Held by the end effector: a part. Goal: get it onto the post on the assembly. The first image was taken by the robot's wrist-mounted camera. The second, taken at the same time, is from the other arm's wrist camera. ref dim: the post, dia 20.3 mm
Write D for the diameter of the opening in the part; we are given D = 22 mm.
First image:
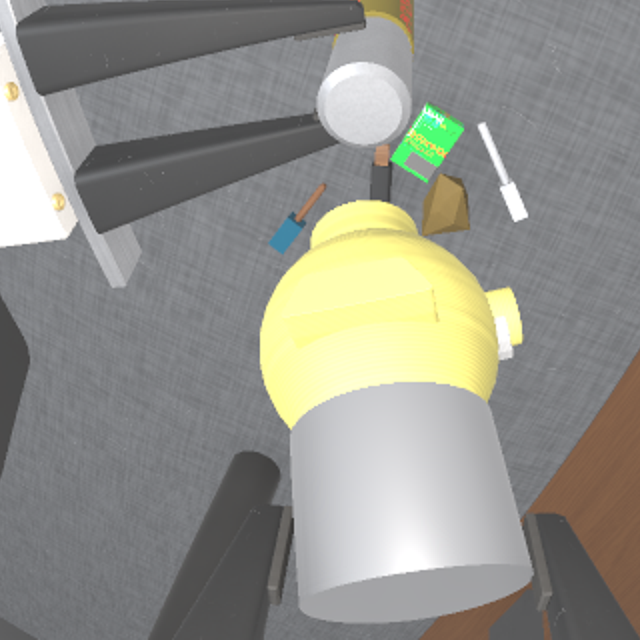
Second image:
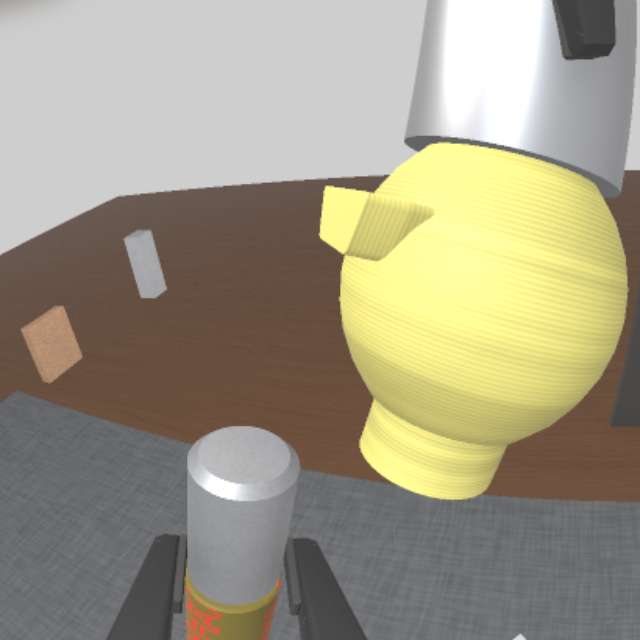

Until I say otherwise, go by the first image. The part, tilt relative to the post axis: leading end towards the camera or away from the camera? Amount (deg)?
Towards, 6°
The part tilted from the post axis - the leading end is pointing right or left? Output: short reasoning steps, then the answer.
Leading end at (364, 240)
50 mm back along its center line: (391, 429)
If it were straight, that would be at (346, 413)
The difference has a component of 47.4 px right
At about 5.69 px/mm, that's 47.4 / 5.69 = 8.3 mm
Its tail end leans asin(8.3 / 50) = 10° that way, so its leading end points left
Answer: Left
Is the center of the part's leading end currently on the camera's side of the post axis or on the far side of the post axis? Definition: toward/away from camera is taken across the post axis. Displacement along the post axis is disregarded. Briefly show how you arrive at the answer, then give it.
The first image: leading end at (364, 240), post at (363, 110)
The second image: leading end at (425, 459), post at (244, 453)
Let g be the gap along the axis, d the offset away from the first image's camera, and s the offset to the right in the first image
s ≈ 4.0 mm
In the first image it looks 29.8 mm out along the axis: 0.43 g + 0.9 d - 0.03 s = 29.8
In the second image it looks -0.1 mm out along the axis: 0.76 g - 0.14 d + 0.63 s = -0.1
Solving: g = 2.5 mm, d = 32.1 mm
Answer: Far side
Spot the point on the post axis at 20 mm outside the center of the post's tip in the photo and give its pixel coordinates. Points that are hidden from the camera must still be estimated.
(355, 157)
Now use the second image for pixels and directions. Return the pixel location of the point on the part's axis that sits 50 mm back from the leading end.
(510, 176)
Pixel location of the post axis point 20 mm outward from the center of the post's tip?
(252, 356)
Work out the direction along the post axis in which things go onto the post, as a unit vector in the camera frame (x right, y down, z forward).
[-0.06, 0.95, 0.31]
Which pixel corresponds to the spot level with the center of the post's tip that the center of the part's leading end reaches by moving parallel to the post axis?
(422, 470)
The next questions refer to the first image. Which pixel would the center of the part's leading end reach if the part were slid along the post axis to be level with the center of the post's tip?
(365, 234)
